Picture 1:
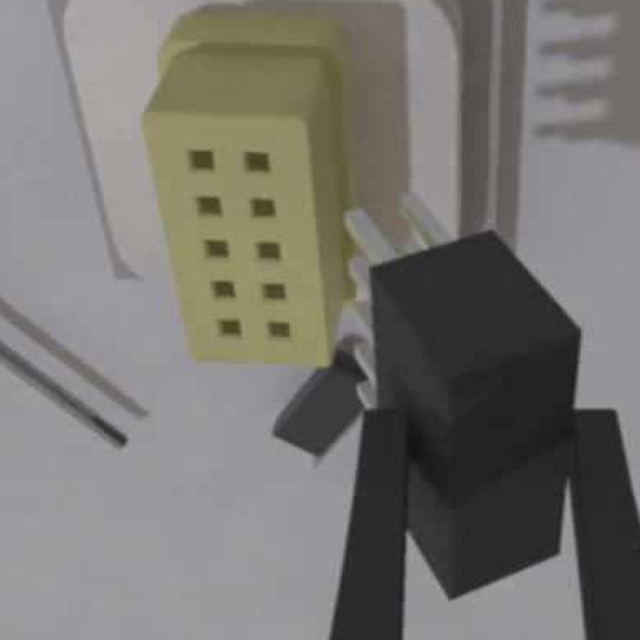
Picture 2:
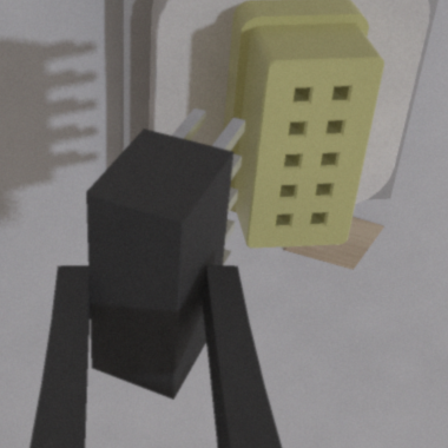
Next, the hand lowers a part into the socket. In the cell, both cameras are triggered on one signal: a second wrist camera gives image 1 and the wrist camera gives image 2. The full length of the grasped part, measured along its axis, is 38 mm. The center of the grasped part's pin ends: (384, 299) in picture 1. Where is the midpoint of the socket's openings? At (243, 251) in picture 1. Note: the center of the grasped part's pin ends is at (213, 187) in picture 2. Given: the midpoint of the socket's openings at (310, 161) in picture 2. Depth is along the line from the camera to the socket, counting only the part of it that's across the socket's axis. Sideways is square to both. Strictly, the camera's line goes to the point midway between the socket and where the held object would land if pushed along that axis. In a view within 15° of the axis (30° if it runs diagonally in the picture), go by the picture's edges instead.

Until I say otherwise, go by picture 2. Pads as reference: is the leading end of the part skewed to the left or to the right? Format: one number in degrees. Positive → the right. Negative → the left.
27

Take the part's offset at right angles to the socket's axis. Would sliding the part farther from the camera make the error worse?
No

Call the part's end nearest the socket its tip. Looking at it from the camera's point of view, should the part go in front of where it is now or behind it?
behind

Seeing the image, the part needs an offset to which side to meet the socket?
The right

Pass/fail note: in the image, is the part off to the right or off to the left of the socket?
Off to the left

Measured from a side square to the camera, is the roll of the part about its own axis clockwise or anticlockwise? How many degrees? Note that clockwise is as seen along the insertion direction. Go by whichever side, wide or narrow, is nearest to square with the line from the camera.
24 degrees anticlockwise

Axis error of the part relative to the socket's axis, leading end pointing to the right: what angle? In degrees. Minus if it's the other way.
28

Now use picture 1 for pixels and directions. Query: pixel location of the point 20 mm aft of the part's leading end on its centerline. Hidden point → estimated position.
(446, 385)

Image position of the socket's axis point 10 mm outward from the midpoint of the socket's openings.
(229, 294)

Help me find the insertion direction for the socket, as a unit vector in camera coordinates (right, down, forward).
[0.07, -0.66, 0.75]

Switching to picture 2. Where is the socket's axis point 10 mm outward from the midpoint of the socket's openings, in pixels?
(323, 188)

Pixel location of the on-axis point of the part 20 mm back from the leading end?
(174, 243)

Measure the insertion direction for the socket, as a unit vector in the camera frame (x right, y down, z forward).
[-0.07, -0.59, 0.81]

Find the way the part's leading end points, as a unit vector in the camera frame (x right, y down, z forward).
[0.45, -0.53, 0.72]

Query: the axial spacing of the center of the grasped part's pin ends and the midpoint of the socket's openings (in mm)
9

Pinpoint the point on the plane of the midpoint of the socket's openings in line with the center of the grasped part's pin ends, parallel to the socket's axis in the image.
(206, 163)

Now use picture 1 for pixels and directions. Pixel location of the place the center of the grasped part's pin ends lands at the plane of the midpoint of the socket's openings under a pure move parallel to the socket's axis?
(391, 260)
